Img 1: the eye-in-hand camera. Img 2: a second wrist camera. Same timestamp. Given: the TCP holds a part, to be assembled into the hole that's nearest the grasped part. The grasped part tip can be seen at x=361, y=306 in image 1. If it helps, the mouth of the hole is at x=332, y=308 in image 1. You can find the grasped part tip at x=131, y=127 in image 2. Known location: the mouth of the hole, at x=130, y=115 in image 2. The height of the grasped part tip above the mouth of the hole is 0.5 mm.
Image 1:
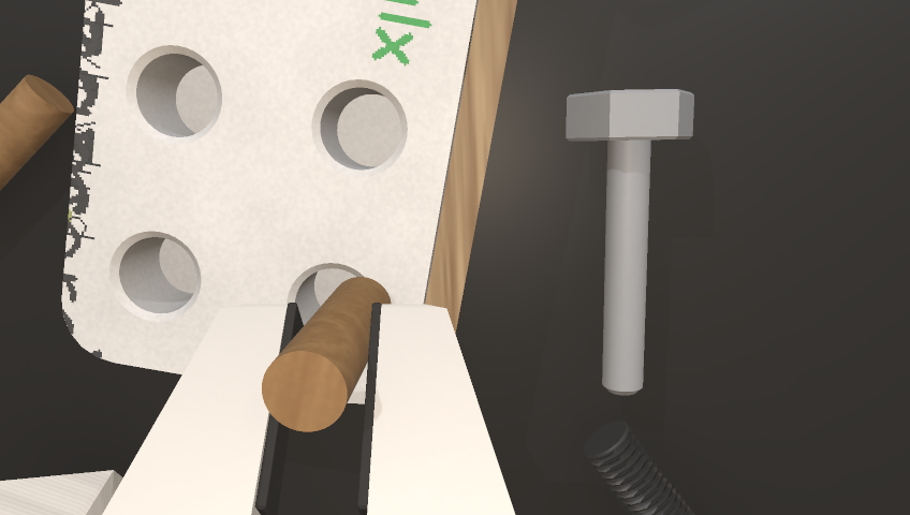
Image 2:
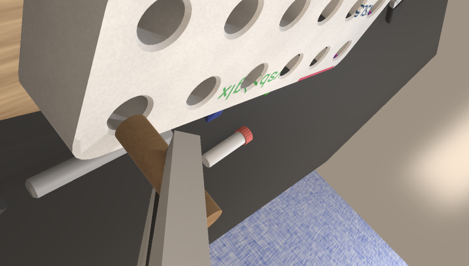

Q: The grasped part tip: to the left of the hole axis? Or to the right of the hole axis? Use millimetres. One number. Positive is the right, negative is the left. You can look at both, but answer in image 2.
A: -1.7
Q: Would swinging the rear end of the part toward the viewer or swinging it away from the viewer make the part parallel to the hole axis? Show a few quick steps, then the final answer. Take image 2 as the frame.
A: Tip at x=131, y=127
10 mm back along its center line: x=153, y=155
If it were straight, that would be at x=154, y=155
The difference has a component of 1.0 px toward the viewer
At about 1.51 px/mm, that's 1.0 / 1.51 = 0.7 mm
Its rear end leans asin(0.7 / 10) = 4° that way, so its tip points away from the viewer
=> away
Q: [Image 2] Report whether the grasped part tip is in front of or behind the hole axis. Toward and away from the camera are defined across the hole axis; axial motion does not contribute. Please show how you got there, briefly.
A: Image 2: tip at x=131, y=127, hole at x=130, y=115
Image 1: tip at x=361, y=306, hole at x=332, y=308
Let g be the gap along the axis, d the offset away from image 2's camera, and s the offset to the right in image 2
s ≈ -1.7 mm
In image 2 it looks 2.3 mm out along the axis: 0.88 g + 0.48 d + 0.01 s = 2.3
In image 1 it looks -2.8 mm out along the axis: 0.29 g - 0.87 d - 0.39 s = -2.8
Solving: g = 0.4 mm, d = 4.1 mm
=> behind
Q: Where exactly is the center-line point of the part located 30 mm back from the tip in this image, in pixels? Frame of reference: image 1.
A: x=307, y=386
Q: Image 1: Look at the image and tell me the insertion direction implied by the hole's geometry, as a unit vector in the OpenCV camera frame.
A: [0.01, -0.17, 0.98]
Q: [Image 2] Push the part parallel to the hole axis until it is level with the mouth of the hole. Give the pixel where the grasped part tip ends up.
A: x=130, y=126
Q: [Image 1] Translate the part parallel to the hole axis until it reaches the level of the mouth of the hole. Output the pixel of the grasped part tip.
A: x=361, y=305
